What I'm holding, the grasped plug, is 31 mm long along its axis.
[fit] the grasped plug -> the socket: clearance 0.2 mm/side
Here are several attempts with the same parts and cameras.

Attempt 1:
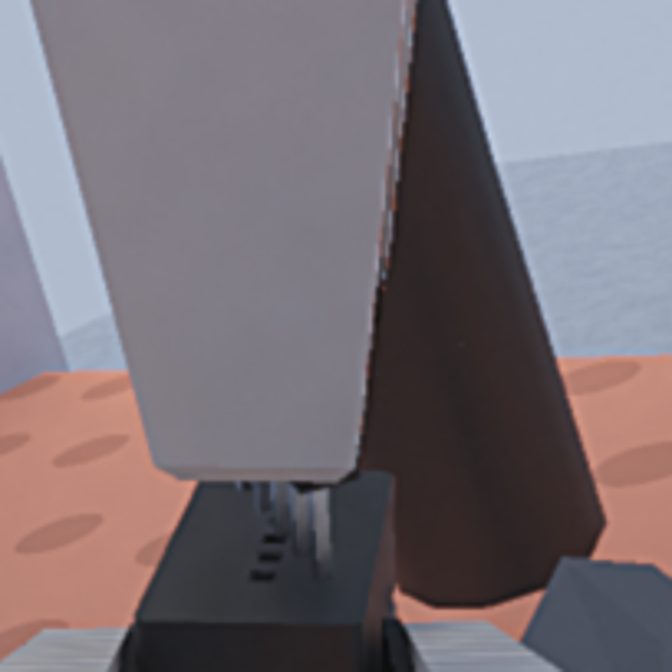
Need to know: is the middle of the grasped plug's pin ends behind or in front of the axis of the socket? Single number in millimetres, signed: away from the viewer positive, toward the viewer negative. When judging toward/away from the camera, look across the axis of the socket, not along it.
-1.9
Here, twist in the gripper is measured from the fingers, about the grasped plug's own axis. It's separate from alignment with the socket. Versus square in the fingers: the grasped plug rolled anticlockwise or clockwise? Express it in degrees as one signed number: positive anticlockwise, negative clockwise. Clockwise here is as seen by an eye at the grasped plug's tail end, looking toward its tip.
30
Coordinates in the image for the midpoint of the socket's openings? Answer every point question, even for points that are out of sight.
(274, 538)
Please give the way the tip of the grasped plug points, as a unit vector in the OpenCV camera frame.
[0.06, 0.95, 0.29]

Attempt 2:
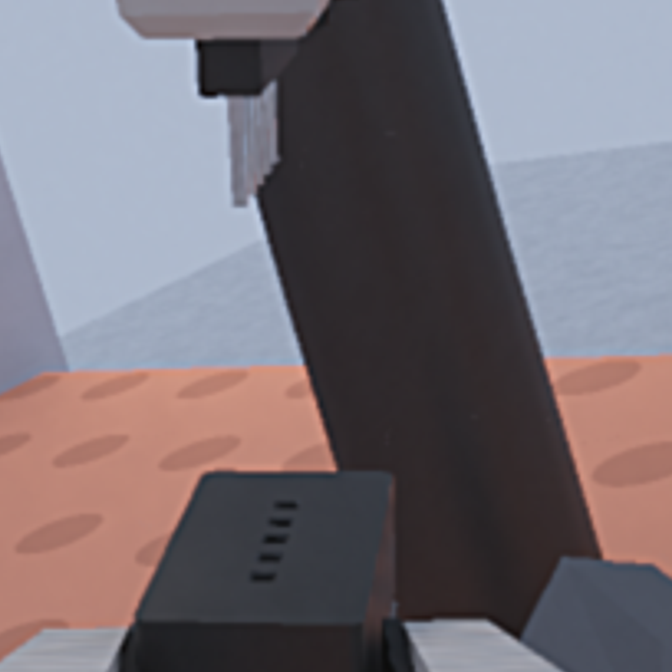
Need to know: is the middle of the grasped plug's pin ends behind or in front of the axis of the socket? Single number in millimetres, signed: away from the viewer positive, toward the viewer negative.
2.2
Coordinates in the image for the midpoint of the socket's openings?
(274, 538)
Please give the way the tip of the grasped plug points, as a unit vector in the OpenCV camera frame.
[0.04, 0.99, 0.16]

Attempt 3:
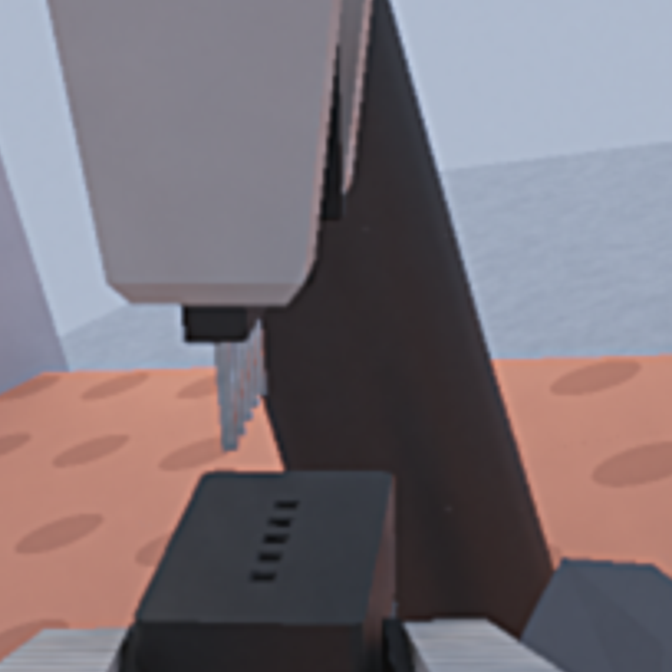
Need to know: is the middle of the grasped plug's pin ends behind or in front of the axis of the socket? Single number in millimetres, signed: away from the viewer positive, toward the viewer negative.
-0.6
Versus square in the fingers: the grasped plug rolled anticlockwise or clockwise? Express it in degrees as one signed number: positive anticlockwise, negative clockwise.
0
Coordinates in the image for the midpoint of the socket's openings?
(274, 538)
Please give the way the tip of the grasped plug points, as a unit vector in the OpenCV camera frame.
[0.08, 0.99, 0.09]

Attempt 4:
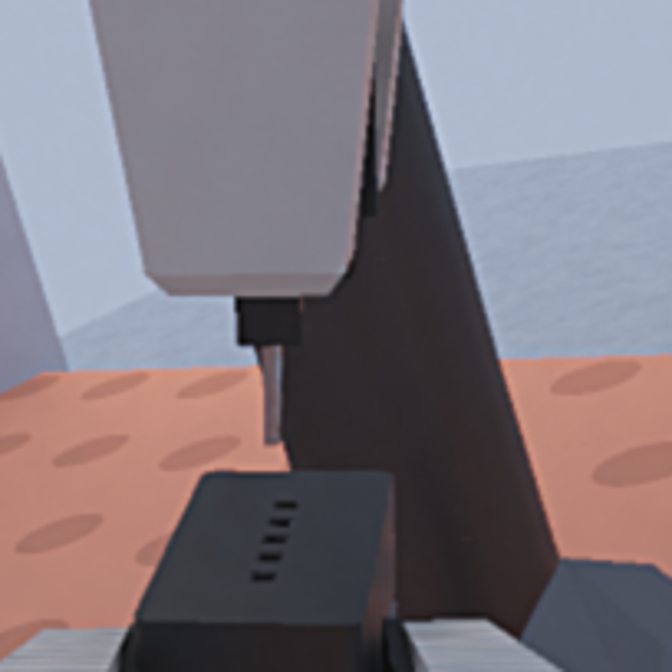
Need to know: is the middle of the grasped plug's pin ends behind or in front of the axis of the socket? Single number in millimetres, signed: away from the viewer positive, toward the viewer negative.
1.8
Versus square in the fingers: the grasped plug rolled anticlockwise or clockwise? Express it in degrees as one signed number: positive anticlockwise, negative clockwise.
6
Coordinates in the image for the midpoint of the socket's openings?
(274, 538)
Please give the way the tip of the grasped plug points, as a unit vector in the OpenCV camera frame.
[0.02, 0.98, 0.22]

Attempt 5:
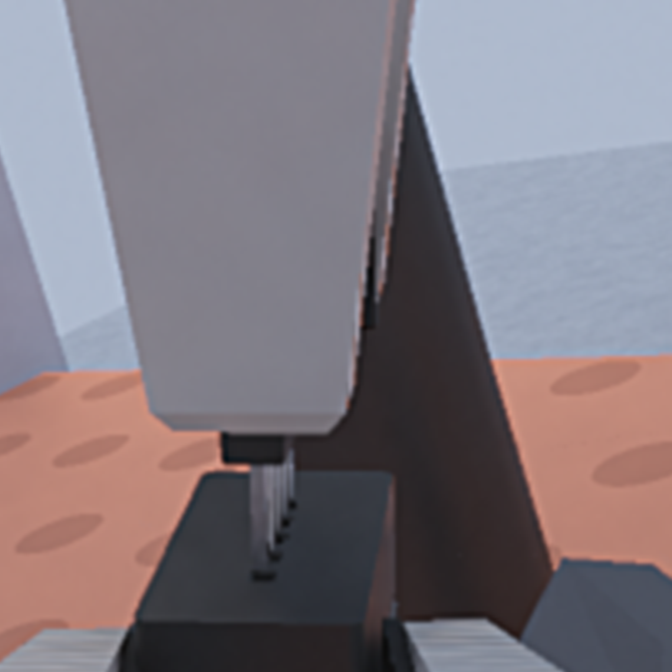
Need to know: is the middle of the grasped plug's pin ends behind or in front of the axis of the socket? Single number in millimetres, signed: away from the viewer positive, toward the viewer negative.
0.0
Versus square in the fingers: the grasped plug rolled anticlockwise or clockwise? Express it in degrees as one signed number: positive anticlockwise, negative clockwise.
0
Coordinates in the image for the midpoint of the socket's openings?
(274, 538)
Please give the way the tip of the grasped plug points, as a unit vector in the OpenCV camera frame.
[0.04, 0.99, 0.12]

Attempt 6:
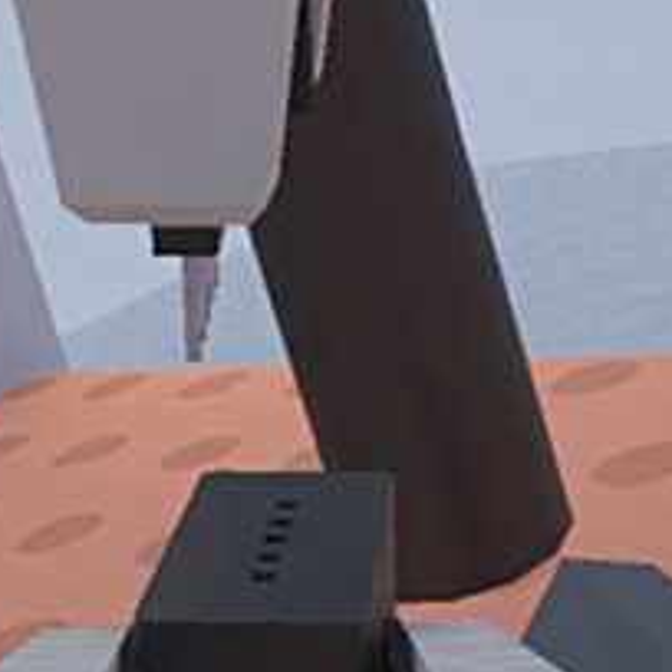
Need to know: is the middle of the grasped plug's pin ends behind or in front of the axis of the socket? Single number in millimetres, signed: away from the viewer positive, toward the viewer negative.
-3.1
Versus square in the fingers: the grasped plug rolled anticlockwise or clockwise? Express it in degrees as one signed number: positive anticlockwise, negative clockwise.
4
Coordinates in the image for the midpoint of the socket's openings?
(274, 538)
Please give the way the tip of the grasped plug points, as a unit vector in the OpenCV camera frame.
[0.03, 0.97, 0.24]

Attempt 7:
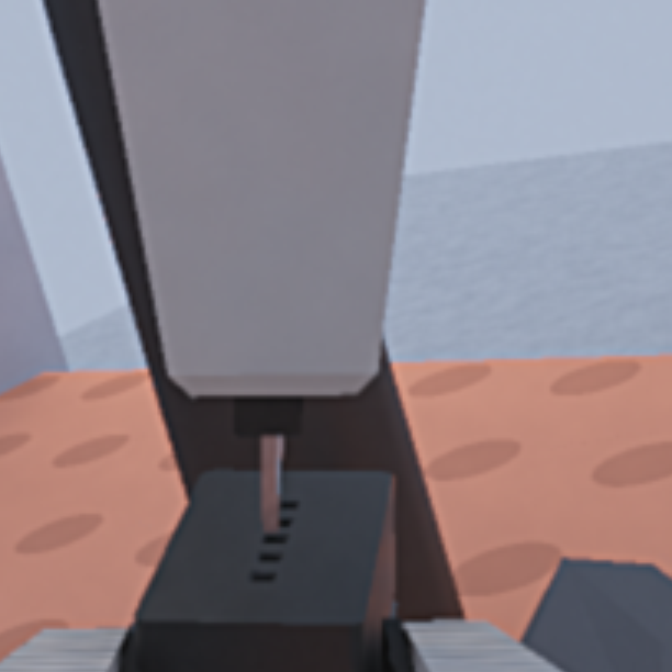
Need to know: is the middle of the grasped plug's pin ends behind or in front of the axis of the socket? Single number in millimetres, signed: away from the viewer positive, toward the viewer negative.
-1.7
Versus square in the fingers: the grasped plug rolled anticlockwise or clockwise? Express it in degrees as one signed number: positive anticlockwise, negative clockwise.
0
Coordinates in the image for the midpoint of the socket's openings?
(274, 538)
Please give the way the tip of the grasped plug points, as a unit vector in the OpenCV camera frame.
[0.02, 0.96, 0.28]

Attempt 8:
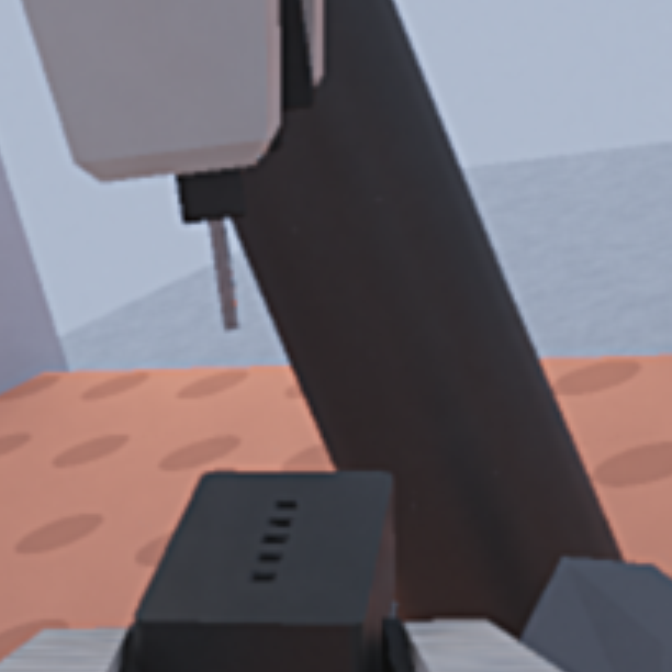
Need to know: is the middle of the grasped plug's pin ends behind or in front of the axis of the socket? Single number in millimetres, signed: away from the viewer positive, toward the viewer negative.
1.0
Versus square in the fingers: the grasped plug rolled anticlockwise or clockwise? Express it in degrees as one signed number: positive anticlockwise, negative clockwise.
10
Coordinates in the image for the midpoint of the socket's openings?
(274, 538)
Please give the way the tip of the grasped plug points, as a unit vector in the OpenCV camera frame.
[0.14, 0.98, 0.10]
